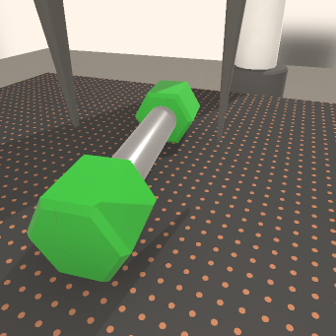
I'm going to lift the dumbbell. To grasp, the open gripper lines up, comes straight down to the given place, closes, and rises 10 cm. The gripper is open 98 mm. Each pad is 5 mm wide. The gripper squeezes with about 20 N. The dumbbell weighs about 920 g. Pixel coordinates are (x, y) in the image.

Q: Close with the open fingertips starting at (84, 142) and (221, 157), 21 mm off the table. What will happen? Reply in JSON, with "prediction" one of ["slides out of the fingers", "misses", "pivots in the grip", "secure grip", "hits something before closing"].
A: {"prediction": "secure grip"}
